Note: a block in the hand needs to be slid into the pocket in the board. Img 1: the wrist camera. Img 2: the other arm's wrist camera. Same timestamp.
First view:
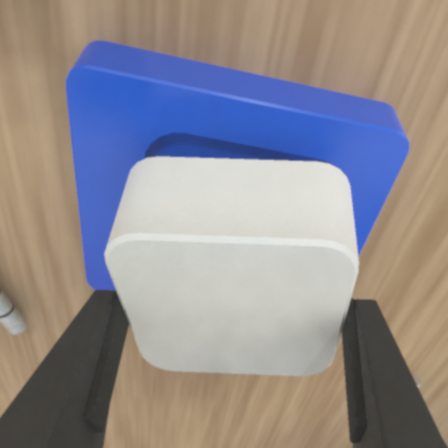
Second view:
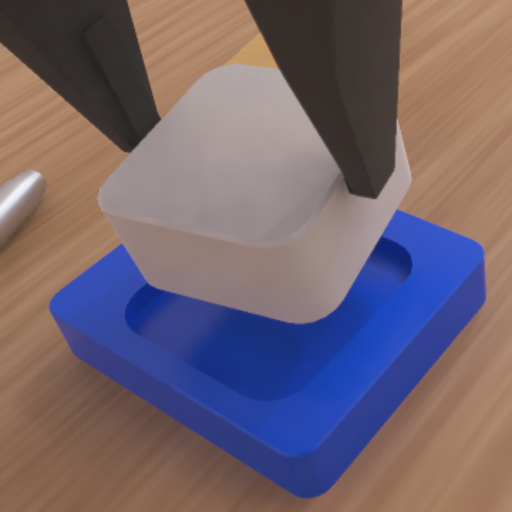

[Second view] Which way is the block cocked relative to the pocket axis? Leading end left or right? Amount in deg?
6.0 degrees right
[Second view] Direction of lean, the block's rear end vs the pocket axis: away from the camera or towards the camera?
towards
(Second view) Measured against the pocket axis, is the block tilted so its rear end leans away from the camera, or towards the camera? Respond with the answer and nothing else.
towards
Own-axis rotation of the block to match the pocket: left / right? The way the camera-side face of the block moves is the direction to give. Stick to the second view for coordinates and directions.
left
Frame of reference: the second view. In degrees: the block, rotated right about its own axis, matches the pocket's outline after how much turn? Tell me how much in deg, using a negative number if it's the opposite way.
-11.1
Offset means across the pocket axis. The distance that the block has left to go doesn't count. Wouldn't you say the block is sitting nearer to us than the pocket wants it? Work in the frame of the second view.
No
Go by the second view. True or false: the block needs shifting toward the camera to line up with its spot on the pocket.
True
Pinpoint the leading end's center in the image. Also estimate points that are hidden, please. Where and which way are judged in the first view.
[240, 243]
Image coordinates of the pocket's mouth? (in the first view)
[236, 233]
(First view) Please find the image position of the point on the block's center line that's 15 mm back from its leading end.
[236, 295]
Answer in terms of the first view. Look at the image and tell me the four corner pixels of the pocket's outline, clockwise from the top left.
[143, 125], [357, 166], [300, 308], [141, 286]
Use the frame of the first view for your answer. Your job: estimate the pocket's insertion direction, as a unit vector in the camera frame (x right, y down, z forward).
[-0.01, -0.77, 0.64]
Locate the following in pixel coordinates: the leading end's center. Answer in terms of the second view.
[281, 223]
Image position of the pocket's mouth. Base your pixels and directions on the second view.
[270, 285]
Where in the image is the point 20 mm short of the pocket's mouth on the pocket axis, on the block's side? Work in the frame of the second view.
[249, 210]
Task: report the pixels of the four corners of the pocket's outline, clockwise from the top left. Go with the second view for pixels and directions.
[106, 315], [265, 186], [428, 256], [277, 416]
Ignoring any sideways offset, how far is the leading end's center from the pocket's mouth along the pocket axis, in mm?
12 mm
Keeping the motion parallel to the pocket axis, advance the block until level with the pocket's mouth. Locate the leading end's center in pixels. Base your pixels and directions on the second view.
[292, 265]
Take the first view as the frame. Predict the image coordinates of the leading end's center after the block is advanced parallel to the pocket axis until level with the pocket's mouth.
[241, 211]
